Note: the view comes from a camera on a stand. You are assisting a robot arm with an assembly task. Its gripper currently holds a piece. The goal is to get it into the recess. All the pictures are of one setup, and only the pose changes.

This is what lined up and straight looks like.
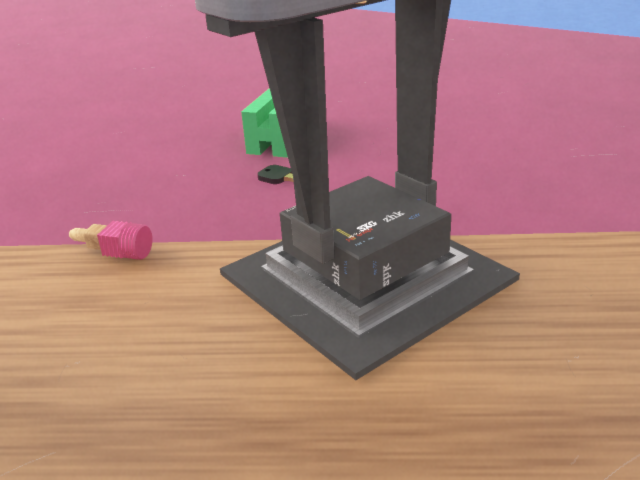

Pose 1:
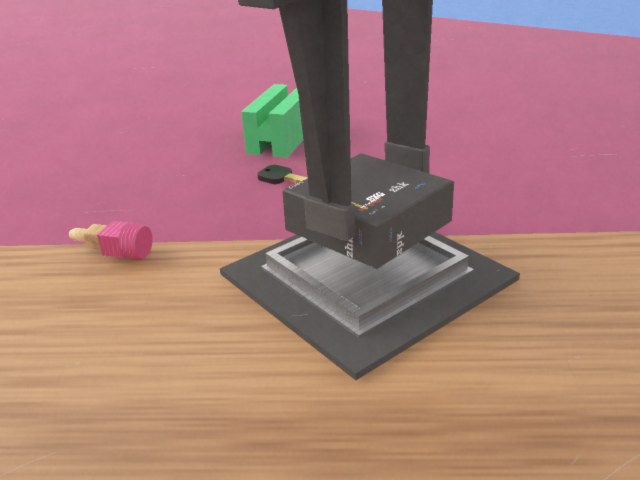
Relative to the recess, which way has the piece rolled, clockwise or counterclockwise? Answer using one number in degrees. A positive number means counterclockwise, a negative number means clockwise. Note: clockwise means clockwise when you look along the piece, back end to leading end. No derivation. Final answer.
8
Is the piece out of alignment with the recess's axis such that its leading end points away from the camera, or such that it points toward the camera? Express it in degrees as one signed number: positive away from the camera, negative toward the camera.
-2
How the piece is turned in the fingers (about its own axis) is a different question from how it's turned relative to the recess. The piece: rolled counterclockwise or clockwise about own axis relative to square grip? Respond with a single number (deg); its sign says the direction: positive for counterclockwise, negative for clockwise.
-7
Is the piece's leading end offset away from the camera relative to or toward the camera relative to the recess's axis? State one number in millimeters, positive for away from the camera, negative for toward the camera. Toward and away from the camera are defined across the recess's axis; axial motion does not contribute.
6
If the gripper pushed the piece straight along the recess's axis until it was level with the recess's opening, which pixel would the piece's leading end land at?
(369, 248)

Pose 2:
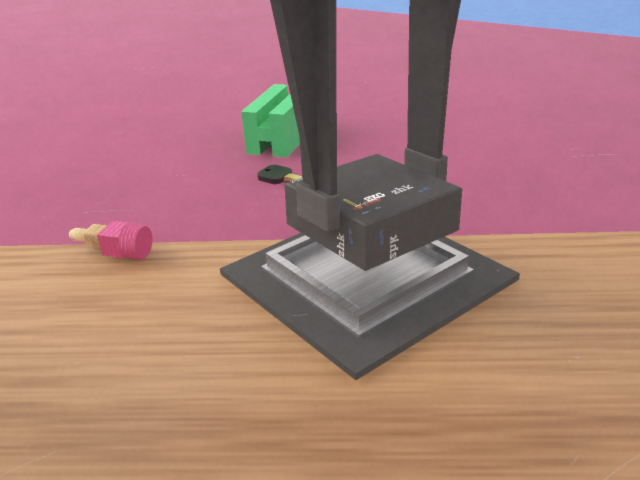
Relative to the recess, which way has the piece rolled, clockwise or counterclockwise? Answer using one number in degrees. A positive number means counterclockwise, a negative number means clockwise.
-1
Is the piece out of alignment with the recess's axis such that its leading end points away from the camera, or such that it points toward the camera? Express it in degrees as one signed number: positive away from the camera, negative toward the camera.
-3
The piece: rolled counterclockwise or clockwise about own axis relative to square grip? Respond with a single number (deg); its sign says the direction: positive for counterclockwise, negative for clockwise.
0
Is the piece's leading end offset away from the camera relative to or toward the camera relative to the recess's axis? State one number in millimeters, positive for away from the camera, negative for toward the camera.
-3
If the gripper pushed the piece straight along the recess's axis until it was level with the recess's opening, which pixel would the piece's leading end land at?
(372, 257)

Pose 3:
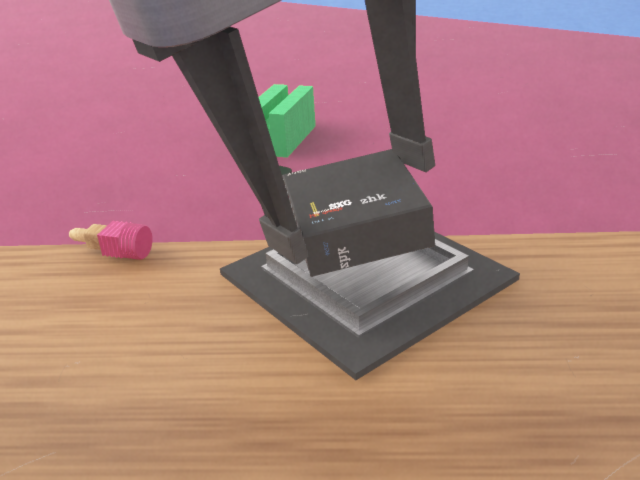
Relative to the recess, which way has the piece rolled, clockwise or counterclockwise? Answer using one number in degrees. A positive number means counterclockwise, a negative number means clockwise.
-28
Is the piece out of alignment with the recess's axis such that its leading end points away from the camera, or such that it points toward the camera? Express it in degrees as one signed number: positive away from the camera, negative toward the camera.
5
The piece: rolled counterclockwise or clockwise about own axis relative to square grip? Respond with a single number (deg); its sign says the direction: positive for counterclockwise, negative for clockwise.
-28
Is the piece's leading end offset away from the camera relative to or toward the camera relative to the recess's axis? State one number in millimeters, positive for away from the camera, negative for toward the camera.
0
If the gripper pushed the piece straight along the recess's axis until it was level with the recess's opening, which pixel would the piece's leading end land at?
(358, 254)

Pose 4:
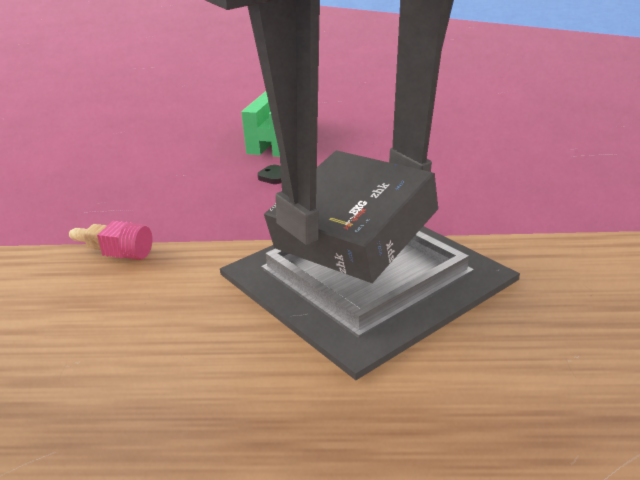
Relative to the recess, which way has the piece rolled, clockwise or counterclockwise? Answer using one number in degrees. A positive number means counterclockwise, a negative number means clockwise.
13
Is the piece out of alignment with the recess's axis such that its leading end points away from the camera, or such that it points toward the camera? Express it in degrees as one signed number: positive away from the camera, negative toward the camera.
8
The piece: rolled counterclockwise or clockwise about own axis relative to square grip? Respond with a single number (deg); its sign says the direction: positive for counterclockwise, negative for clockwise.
13
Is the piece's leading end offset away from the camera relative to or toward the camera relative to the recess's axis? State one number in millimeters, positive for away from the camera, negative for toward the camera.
2
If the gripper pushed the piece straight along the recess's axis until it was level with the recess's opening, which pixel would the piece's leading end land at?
(357, 252)

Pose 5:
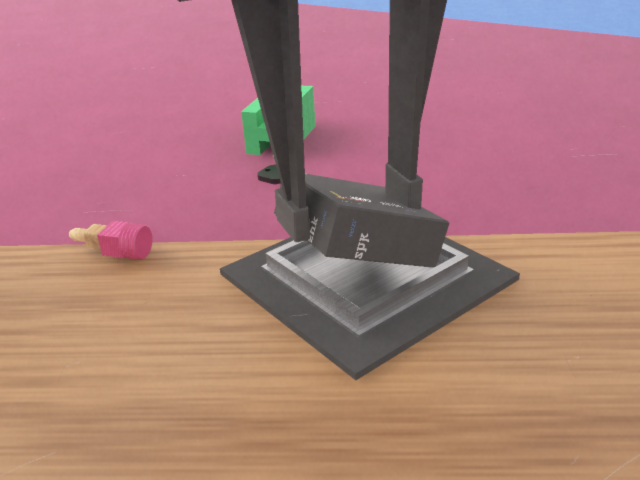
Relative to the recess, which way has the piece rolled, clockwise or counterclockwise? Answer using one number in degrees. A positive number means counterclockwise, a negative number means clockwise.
-14
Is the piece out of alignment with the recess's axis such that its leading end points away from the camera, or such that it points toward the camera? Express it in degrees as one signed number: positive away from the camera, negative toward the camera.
-17
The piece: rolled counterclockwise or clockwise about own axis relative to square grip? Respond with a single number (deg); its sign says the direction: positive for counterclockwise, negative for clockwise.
1
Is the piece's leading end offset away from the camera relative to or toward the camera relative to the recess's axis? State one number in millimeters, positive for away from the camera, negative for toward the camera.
-10
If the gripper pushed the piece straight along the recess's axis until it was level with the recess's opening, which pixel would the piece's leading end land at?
(352, 265)

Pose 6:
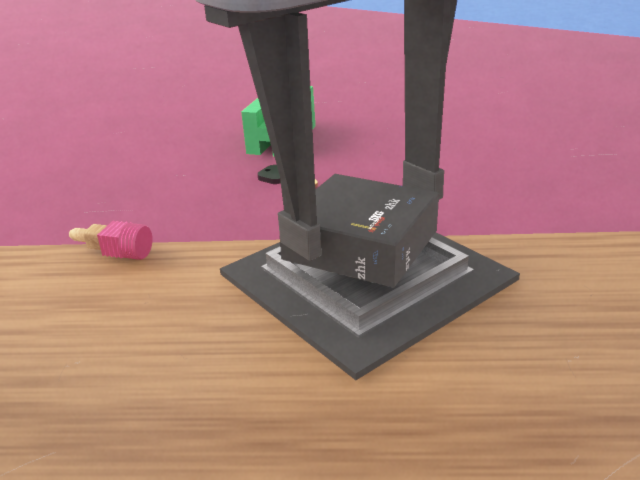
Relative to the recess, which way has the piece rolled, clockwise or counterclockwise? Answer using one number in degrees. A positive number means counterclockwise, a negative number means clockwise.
24
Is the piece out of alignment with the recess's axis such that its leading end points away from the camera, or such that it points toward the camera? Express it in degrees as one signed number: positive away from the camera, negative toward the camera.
-2
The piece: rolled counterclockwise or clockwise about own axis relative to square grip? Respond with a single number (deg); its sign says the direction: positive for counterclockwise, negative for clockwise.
24
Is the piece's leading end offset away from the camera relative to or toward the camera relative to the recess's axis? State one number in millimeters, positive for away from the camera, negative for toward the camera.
2
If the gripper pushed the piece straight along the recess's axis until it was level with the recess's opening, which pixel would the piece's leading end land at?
(361, 252)

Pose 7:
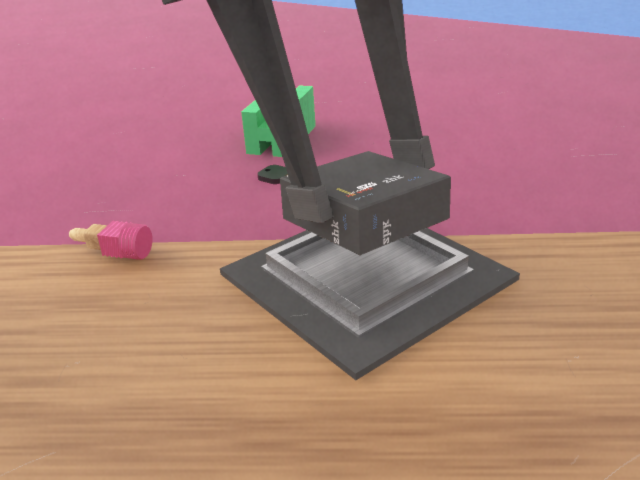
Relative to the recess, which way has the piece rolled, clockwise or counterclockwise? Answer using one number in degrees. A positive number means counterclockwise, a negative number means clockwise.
0
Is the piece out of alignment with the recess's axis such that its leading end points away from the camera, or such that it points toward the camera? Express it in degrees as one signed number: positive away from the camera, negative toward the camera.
-6
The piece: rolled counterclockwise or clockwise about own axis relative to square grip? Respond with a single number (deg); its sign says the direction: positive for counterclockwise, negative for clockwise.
0
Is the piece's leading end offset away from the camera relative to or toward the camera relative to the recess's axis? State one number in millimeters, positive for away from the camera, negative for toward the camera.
8
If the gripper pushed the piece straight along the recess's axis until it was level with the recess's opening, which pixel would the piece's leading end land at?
(365, 246)
